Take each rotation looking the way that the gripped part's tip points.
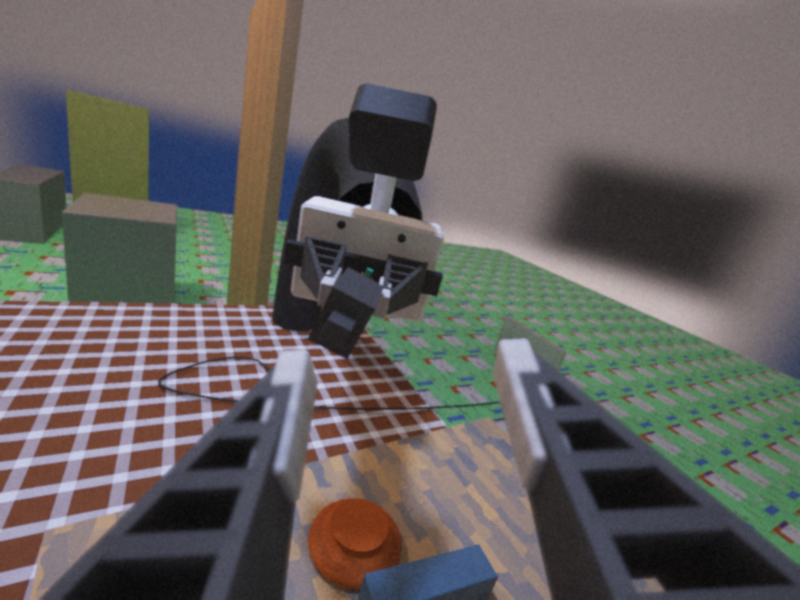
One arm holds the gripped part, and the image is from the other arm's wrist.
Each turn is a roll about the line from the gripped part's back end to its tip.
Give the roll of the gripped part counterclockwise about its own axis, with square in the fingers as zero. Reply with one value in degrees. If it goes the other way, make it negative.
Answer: 15
